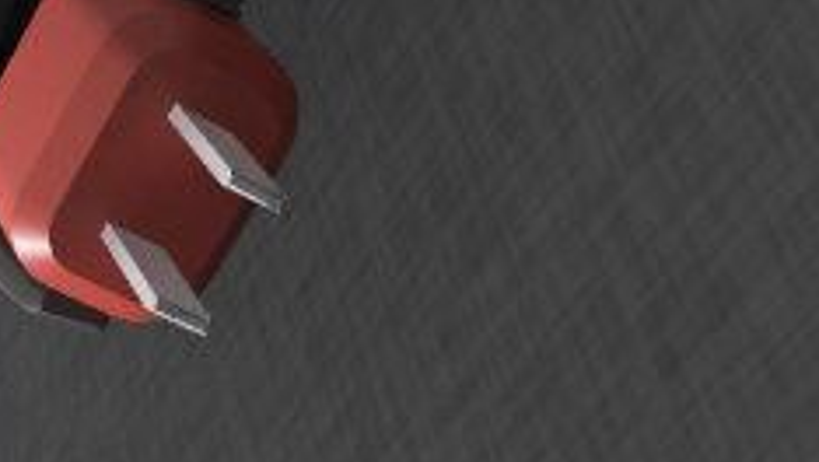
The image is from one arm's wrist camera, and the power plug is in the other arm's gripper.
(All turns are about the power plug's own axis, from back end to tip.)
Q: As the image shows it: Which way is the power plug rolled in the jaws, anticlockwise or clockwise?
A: Clockwise
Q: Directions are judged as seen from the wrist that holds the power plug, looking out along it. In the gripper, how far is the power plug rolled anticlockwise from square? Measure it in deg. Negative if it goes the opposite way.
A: 8
